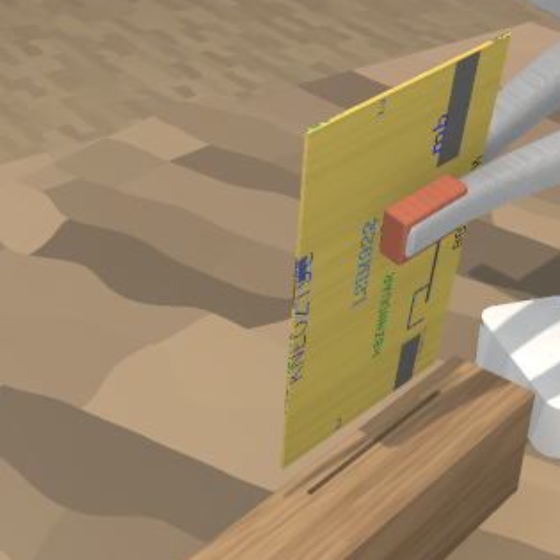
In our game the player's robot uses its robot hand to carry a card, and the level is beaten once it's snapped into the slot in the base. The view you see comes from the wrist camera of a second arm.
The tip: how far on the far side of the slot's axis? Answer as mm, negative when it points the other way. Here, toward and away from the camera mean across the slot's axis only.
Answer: -6.7
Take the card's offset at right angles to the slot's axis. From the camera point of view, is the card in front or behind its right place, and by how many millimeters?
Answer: In front, 6.7 mm
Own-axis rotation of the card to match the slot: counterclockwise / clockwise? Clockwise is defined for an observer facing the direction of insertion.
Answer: counterclockwise
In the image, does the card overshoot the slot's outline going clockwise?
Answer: Yes.
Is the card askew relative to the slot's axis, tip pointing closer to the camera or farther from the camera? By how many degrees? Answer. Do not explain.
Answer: 9° farther
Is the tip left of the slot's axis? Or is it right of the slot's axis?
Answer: left
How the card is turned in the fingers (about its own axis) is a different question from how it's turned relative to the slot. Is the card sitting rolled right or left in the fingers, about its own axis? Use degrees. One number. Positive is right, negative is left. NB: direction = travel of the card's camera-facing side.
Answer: 0
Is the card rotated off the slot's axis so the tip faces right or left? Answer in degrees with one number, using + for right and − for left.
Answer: -5
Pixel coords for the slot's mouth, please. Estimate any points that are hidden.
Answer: x=377, y=439
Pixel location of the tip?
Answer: x=361, y=412
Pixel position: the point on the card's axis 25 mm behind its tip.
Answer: x=373, y=336
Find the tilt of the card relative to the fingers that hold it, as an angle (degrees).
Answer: 89
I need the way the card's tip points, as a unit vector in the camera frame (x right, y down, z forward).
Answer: [-0.11, 0.59, 0.80]
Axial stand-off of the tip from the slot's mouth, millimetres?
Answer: 13.5 mm
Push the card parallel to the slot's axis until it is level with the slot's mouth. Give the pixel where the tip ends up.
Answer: x=359, y=455
